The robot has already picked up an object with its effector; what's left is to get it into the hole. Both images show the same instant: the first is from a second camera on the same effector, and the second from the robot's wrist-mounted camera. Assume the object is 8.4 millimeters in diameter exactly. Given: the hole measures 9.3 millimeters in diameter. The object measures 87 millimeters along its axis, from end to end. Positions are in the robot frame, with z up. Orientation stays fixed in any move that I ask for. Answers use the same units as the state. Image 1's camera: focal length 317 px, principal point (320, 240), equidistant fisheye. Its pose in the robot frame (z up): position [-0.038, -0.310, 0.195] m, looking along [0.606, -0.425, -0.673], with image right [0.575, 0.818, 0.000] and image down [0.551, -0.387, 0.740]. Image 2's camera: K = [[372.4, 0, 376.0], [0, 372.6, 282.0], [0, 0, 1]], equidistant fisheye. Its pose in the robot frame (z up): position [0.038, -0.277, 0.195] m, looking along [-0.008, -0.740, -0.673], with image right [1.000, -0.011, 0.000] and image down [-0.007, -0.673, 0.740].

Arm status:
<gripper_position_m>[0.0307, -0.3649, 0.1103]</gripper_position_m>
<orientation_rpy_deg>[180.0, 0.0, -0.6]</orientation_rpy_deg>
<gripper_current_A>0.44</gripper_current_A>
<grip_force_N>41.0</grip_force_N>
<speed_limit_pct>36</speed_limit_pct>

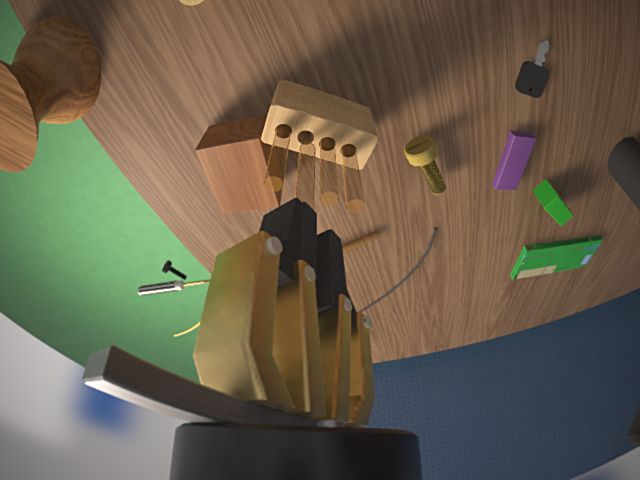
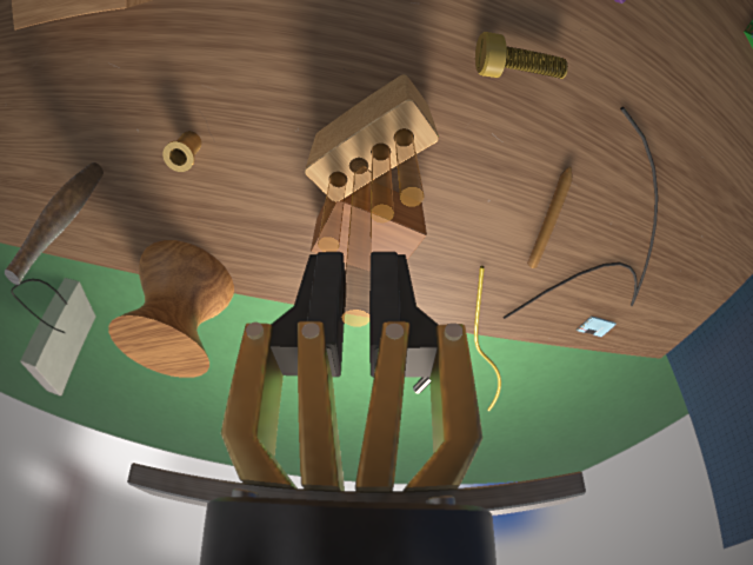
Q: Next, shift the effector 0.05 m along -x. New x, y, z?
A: [-0.0193, -0.3649, 0.1103]

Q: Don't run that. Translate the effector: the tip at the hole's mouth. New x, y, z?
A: [0.0285, -0.3649, 0.1086]
